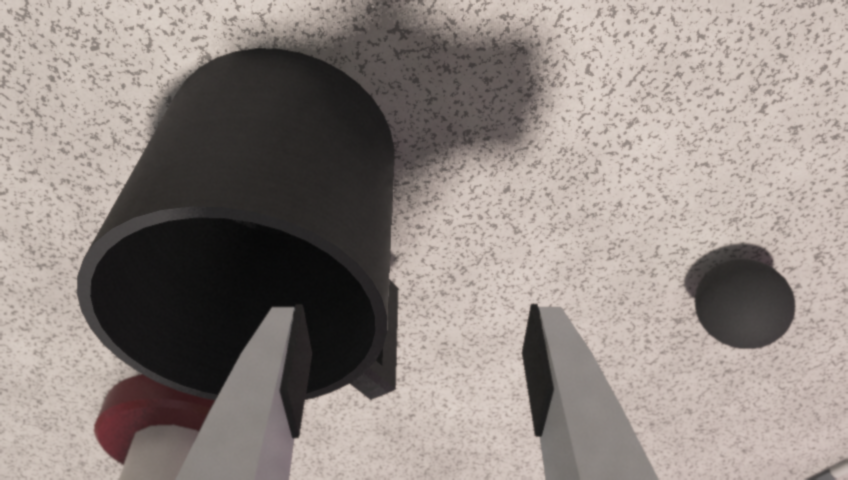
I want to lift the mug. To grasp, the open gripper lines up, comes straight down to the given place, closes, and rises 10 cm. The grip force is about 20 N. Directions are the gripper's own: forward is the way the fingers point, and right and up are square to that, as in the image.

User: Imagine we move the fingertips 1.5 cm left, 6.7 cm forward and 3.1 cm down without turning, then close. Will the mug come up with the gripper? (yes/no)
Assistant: yes
